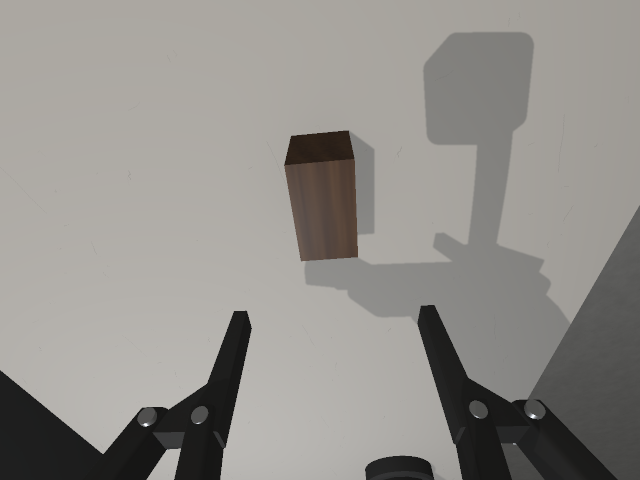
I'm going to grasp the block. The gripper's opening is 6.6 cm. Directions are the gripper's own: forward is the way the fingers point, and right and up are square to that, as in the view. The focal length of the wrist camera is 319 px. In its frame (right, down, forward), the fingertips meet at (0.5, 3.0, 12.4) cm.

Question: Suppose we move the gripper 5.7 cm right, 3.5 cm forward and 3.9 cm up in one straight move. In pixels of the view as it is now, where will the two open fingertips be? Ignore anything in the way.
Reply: (387, 184) and (554, 177)

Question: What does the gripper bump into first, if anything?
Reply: Nothing

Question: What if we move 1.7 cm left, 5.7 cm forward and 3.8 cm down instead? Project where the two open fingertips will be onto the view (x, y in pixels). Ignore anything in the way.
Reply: (249, 287) and (358, 283)

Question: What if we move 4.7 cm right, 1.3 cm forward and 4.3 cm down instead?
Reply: (362, 352) and (496, 348)

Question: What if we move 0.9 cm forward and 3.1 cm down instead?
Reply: (265, 348) and (405, 344)

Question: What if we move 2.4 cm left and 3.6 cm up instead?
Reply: (156, 251) and (357, 243)
